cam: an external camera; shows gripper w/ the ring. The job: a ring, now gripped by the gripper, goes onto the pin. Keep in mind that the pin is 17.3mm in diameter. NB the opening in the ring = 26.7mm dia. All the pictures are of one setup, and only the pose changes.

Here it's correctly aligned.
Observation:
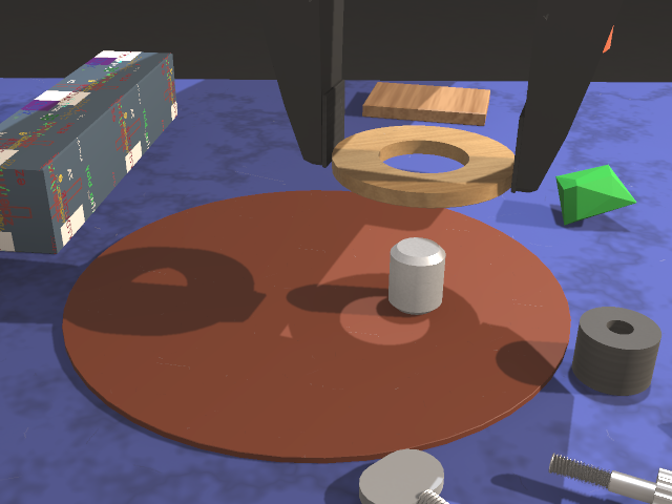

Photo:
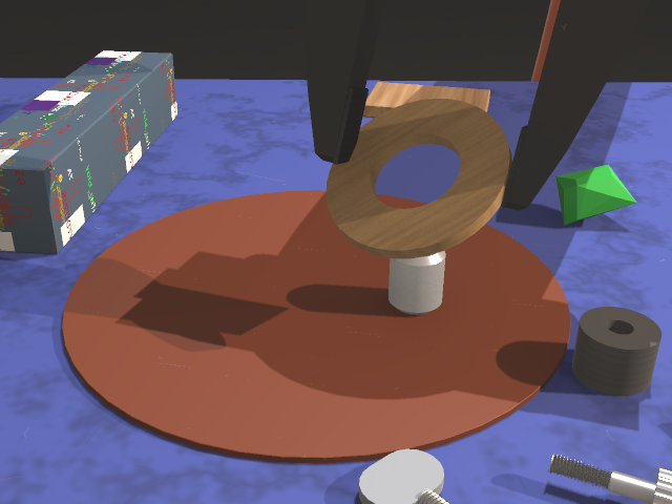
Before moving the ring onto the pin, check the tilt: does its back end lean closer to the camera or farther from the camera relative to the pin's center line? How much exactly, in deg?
29.3° closer

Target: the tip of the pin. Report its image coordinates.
(418, 247)

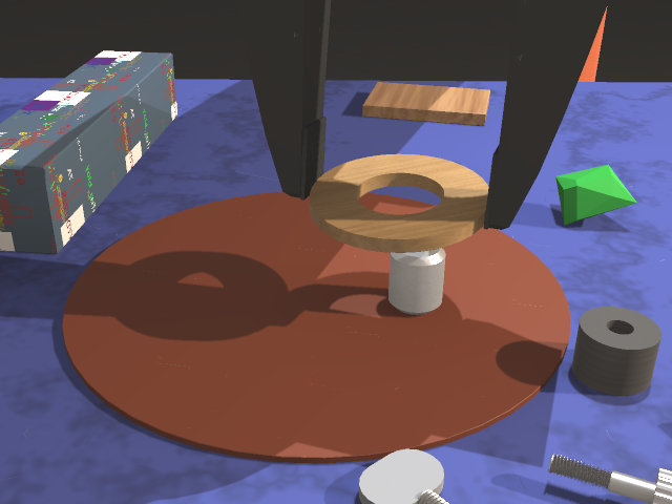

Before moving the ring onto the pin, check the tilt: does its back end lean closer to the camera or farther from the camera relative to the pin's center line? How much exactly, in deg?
4.3° closer

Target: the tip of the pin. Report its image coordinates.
(418, 247)

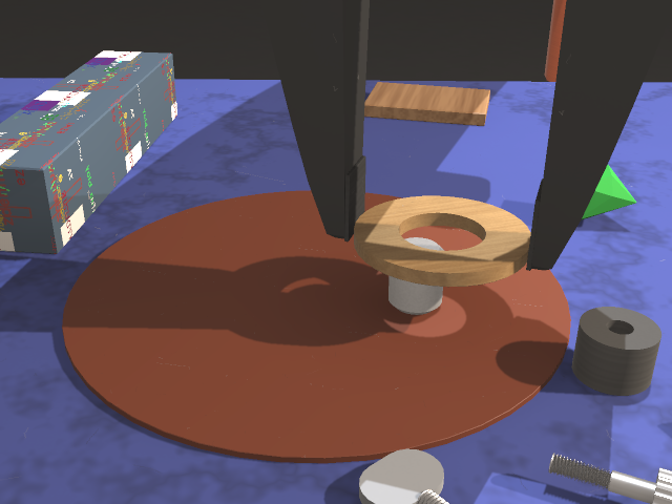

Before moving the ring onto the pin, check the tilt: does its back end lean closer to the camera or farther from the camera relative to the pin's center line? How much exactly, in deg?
0.6° farther

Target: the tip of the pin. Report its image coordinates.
(418, 247)
